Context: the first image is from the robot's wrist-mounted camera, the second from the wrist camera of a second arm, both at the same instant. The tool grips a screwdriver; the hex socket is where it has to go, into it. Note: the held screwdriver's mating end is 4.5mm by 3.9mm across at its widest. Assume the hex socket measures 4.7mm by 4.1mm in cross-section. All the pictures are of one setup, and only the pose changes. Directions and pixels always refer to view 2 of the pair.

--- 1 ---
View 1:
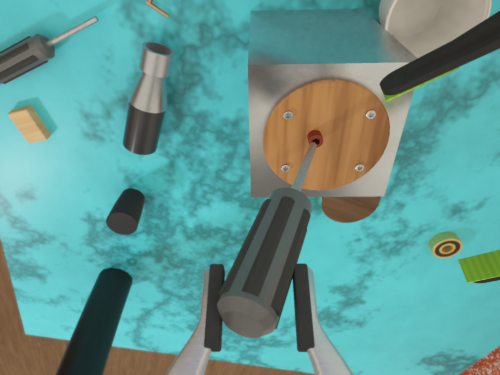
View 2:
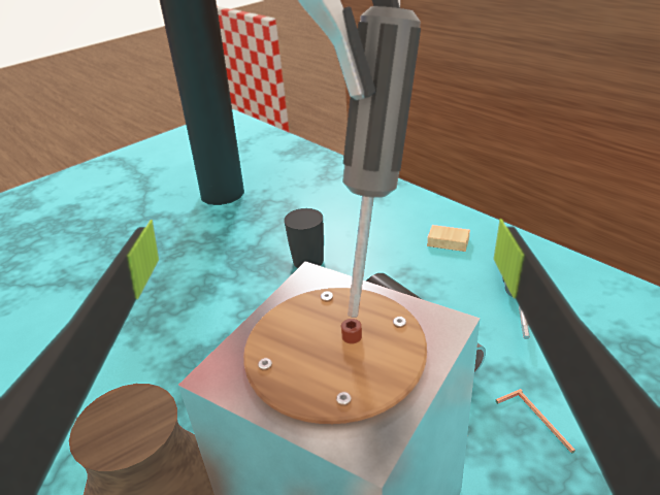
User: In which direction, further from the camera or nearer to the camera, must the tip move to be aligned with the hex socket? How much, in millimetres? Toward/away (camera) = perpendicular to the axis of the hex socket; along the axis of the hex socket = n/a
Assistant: nearer, 1.7 mm
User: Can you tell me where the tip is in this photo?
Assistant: (352, 315)

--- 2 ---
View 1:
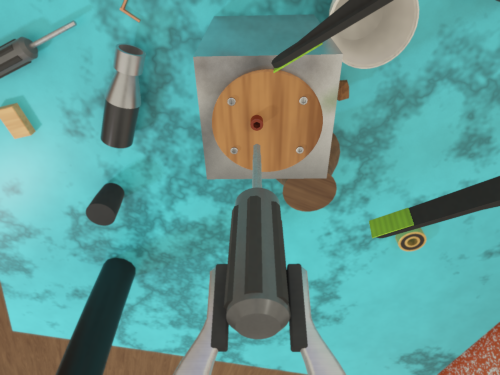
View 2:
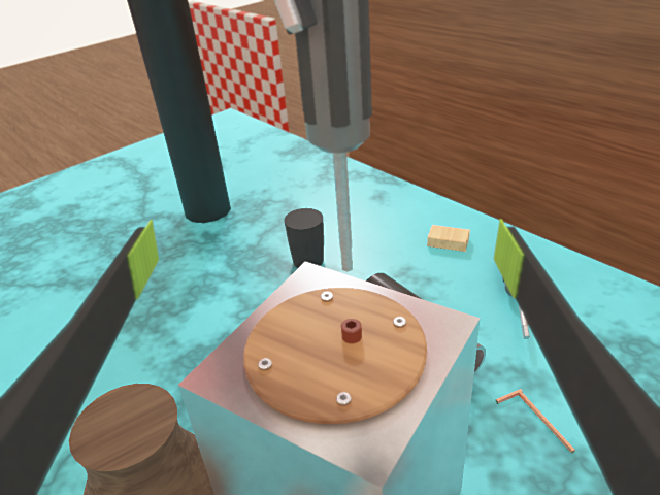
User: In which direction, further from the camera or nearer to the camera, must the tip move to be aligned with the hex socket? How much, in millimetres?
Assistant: 0.0 mm
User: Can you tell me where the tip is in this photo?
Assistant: (347, 268)

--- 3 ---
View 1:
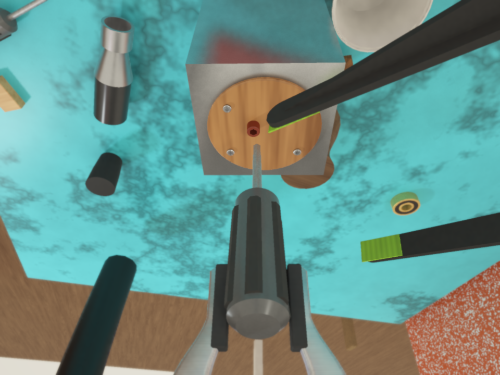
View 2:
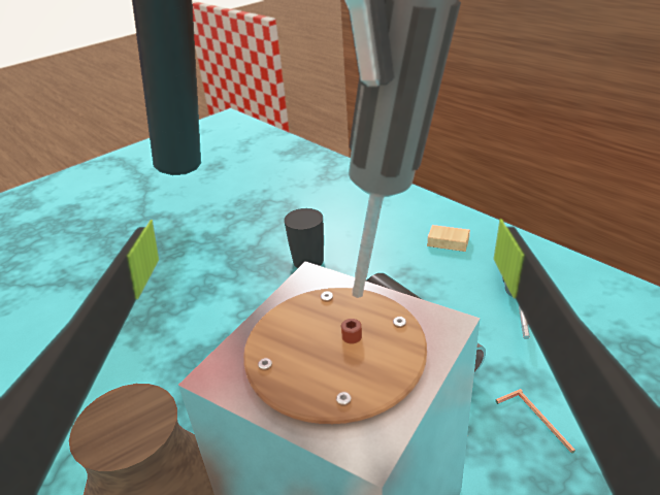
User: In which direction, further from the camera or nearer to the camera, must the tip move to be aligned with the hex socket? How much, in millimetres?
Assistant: further, 4.5 mm
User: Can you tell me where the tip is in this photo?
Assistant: (357, 294)

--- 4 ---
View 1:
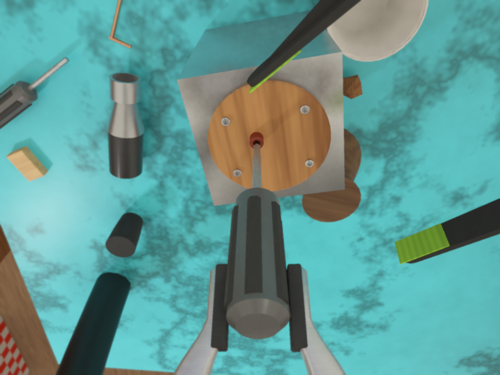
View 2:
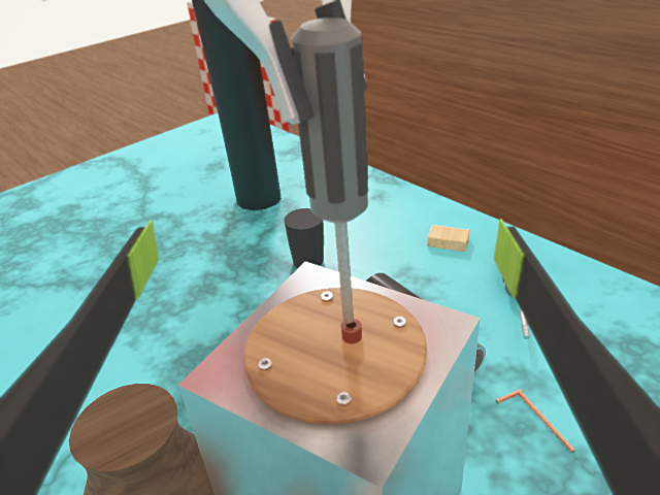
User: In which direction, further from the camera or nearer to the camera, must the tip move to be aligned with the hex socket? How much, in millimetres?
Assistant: nearer, 0.6 mm
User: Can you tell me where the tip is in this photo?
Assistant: (348, 320)

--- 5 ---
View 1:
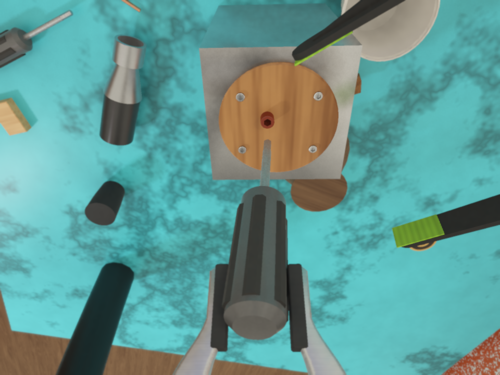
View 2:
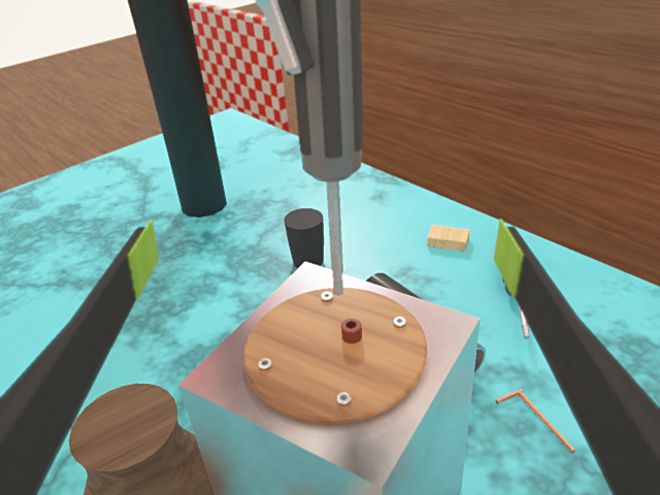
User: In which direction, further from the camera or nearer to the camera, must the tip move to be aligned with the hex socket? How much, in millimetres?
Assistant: nearer, 2.9 mm
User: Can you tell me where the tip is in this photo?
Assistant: (338, 292)

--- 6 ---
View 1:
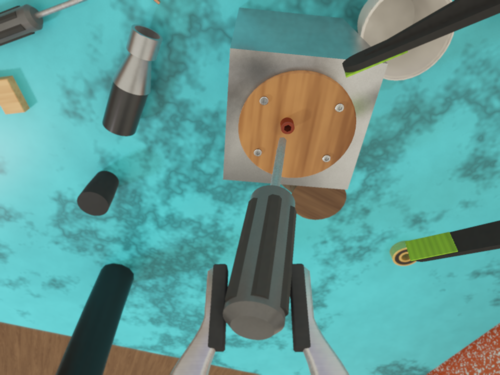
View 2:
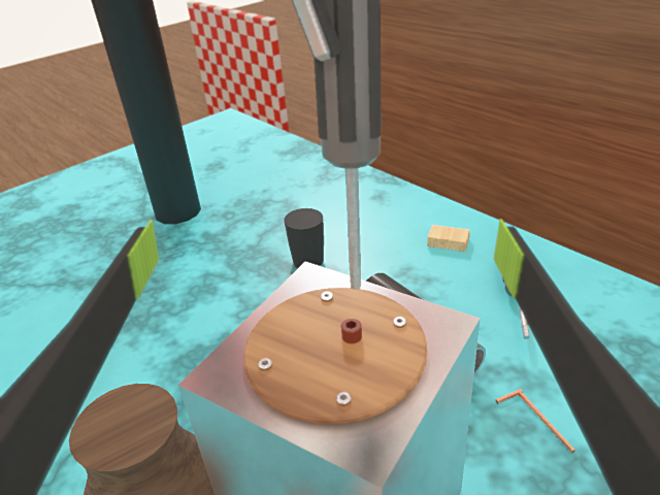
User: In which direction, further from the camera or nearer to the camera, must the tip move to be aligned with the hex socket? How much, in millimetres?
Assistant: nearer, 3.2 mm
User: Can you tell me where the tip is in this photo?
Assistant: (355, 287)
